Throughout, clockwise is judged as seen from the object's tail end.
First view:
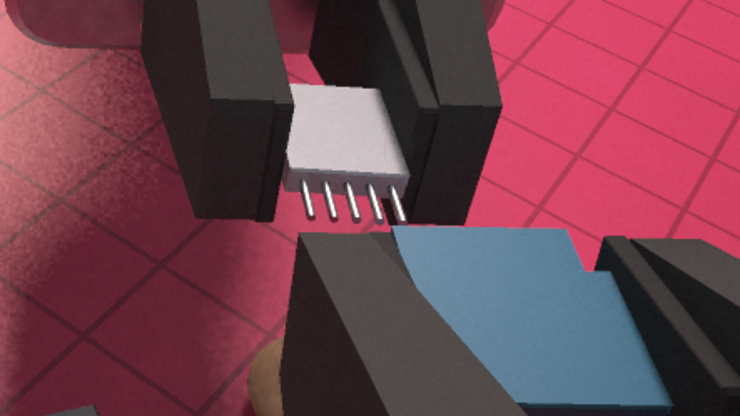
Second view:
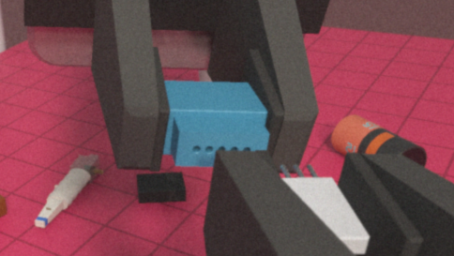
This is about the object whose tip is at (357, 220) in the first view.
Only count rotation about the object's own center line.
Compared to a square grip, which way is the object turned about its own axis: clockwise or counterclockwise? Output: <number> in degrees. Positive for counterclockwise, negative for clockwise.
3
